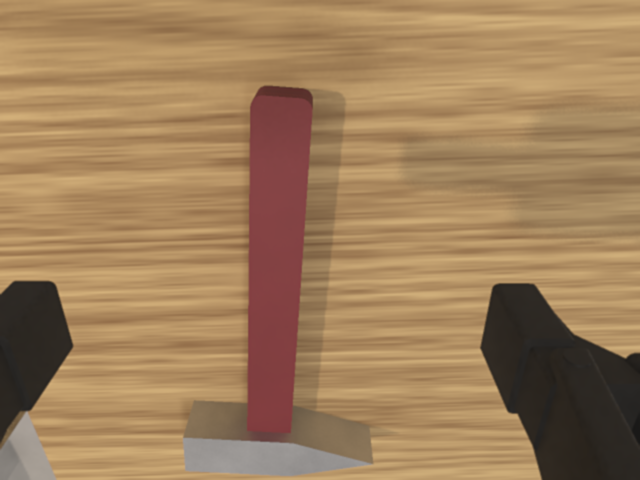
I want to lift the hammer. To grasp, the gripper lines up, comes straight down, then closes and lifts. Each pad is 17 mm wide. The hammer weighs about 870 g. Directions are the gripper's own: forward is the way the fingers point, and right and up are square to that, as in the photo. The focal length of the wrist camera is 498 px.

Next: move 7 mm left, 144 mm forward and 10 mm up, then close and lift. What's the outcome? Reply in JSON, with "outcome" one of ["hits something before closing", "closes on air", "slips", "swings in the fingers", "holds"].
{"outcome": "swings in the fingers"}

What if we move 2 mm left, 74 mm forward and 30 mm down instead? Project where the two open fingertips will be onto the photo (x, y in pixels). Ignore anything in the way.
(163, 265) and (414, 267)

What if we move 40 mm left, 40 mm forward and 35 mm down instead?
(24, 327) and (315, 328)

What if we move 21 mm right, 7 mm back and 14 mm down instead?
(156, 380) and (573, 382)
